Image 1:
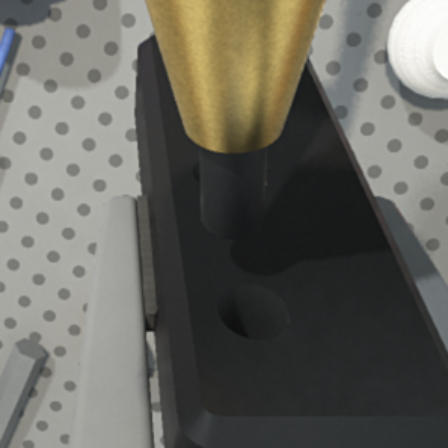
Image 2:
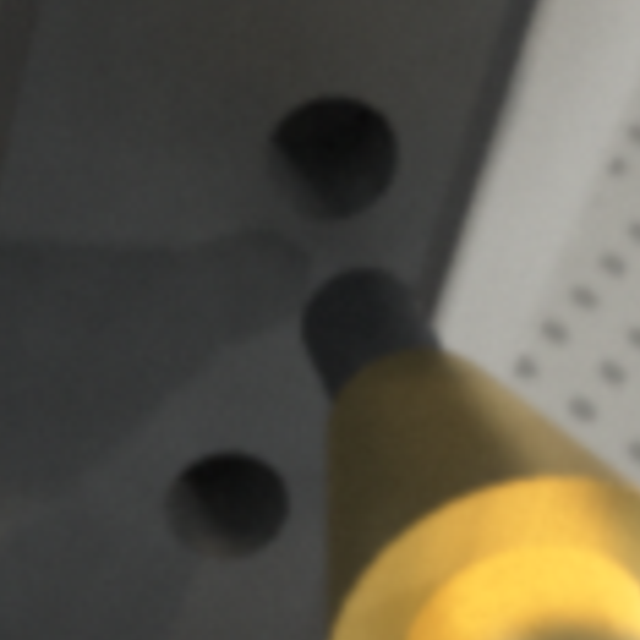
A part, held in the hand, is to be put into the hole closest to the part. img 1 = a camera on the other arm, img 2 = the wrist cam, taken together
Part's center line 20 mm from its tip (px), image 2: (438, 477)
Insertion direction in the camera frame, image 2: [-0.02, -0.50, 0.86]
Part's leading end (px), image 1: (232, 218)
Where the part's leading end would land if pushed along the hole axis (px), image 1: (223, 270)
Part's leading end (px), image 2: (358, 319)
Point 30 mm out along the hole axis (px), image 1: (295, 109)

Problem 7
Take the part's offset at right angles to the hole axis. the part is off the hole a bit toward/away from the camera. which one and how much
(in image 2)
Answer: away, 7.0 mm
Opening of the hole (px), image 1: (253, 310)

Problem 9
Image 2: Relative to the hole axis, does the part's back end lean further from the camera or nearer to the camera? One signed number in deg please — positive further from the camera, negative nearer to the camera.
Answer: 3

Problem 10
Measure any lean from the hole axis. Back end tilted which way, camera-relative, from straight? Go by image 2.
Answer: Away from the camera.
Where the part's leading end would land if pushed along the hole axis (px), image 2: (343, 258)
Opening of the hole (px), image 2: (331, 158)
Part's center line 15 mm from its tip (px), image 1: (233, 119)

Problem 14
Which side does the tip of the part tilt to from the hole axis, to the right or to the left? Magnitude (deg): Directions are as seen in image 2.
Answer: 6 deg left
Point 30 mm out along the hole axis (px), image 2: (388, 367)

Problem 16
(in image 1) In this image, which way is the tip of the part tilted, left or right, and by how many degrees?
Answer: Right, 6 degrees

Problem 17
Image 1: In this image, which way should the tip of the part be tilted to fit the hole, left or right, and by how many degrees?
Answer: Left, 6 degrees
